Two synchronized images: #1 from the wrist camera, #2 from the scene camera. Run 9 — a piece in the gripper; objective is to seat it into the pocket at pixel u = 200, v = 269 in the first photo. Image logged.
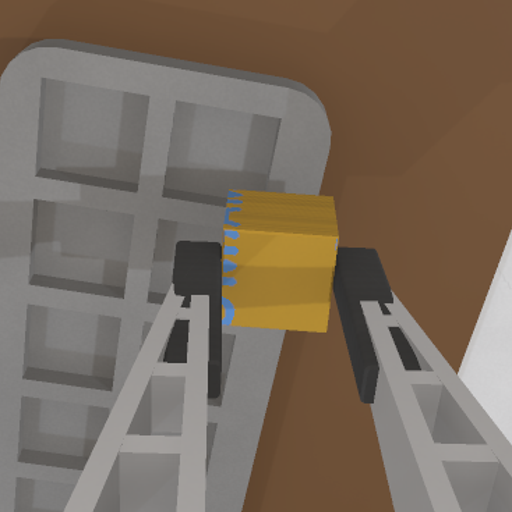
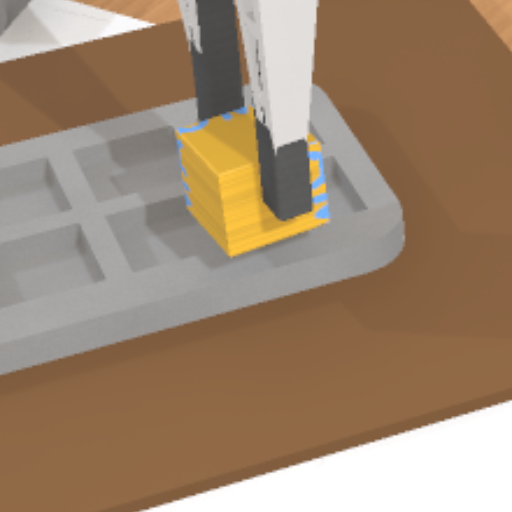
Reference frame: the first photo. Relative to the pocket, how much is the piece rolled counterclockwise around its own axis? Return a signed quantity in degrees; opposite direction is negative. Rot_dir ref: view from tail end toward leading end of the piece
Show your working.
Across its leading end, its midline runs from (228, 234) to (325, 241)
Matched to the pocket, that would run from (229, 229) to (324, 246)
So it's rolled about 7° counterclockwise
So: 7

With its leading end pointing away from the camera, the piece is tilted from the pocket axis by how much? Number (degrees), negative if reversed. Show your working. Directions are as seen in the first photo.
Leading end at (277, 237)
20 mm back along its center line: (276, 283)
If it were straight, that would be at (280, 283)
The difference has a component of 0.2 px away from the camera
At about 4.27 px/mm, that's 0.2 / 4.27 = 0.0 mm
Its tail end leans asin(0.0 / 20) = 0° that way
So: 0

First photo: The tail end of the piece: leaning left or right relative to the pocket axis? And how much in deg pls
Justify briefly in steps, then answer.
Leading end at (277, 237)
20 mm back along its center line: (276, 283)
If it were straight, that would be at (280, 283)
The difference has a component of 4.2 px left
At about 4.96 px/mm, that's 4.2 / 4.96 = 0.8 mm
Its tail end leans asin(0.8 / 20) = 2° that way, so its leading end points right
So: Left, 2 deg

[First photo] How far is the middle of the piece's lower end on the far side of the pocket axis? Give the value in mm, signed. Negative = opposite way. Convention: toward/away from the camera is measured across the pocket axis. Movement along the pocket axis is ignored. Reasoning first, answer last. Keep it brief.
The first photo: leading end at (277, 237), pocket at (200, 269)
The second photo: leading end at (258, 217), pocket at (171, 229)
Let g be the gap along the axis, d the offset away from the first photo's camera, and s the offset to the right in the first photo
s ≈ 17.6 mm
In the first photo it looks -8.7 mm out along the axis: 0.5 g + 0.86 d - 0.08 s = -8.7
In the second photo it looks -0.1 mm out along the axis: 0.83 g - 0.2 d - 0.52 s = -0.1
Solving: g = 7.8 mm, d = -13.0 mm
So: -13.0

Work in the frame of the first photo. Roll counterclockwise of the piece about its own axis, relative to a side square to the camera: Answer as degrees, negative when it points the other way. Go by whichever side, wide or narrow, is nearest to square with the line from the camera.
-4
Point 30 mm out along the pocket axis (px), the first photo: (193, 340)
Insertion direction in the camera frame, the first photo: [0.00, -0.45, 0.89]
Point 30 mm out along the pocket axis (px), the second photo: (155, 110)
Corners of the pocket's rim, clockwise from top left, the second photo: (104, 215), (208, 188), (239, 243), (132, 272)
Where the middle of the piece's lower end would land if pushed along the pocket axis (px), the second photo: (261, 248)
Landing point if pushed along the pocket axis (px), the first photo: (275, 222)
